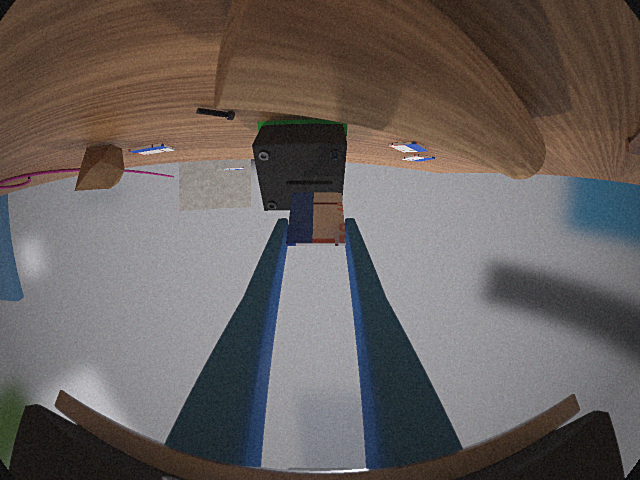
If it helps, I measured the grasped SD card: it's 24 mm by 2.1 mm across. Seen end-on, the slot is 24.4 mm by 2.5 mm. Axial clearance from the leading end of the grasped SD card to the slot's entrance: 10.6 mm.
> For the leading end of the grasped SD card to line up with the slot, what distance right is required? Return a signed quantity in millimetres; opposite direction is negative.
-4.0
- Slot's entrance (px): (309, 182)
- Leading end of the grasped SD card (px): (316, 194)
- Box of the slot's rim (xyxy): [286, 180, 332, 184]
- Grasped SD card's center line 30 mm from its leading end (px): (316, 241)
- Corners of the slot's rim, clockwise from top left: (286, 180), (332, 180), (332, 184), (286, 184)
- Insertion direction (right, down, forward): [0.00, -0.76, 0.64]
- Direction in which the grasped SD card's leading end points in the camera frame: [0.00, -0.76, 0.64]
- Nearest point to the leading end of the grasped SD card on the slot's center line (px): (308, 195)
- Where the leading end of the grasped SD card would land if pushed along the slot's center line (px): (317, 181)
